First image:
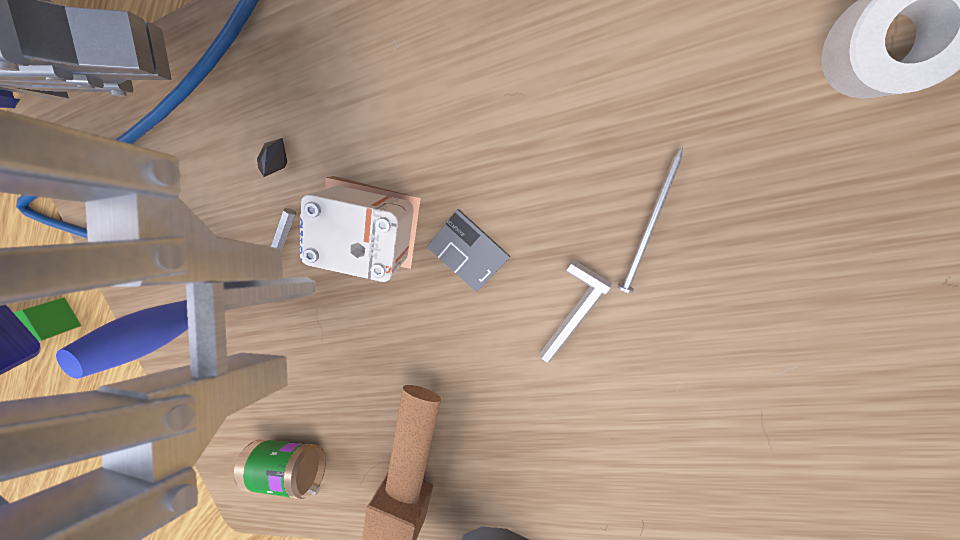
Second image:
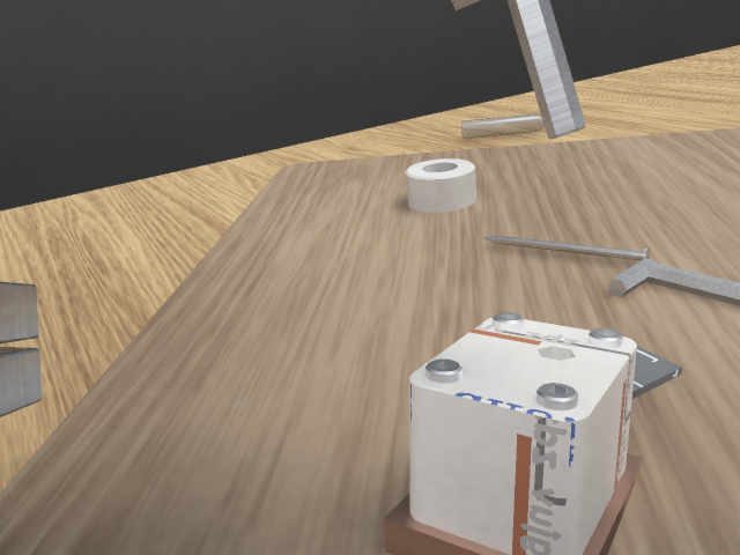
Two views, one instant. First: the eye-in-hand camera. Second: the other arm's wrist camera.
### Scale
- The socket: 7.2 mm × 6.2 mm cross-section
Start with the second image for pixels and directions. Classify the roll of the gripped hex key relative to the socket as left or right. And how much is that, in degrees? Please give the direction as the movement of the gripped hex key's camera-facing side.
14.1° right
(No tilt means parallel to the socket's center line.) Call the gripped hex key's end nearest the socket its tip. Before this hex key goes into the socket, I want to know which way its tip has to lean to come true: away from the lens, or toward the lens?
Away from the lens
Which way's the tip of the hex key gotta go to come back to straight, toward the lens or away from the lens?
Away
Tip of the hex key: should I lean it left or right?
Left.
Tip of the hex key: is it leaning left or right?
Right.
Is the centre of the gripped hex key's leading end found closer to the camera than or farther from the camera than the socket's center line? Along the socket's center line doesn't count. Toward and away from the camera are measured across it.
Closer
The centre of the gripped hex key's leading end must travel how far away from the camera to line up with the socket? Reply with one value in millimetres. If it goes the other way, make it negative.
1
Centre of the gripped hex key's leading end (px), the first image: [307, 286]
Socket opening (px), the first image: [357, 250]
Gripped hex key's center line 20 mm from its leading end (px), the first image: [273, 290]
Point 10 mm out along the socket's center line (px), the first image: [348, 257]
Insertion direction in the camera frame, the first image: [0.11, -0.37, 0.92]
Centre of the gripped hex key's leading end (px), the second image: [567, 134]
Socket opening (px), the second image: [556, 353]
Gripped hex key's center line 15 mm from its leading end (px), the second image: [542, 47]
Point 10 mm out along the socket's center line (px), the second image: [559, 302]
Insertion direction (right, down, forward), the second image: [0.02, 0.96, 0.27]
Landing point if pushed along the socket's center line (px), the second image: [554, 355]
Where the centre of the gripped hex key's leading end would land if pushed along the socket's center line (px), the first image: [355, 249]
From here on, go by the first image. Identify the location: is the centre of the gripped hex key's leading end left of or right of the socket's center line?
Left
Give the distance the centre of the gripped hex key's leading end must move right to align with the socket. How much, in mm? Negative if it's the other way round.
1
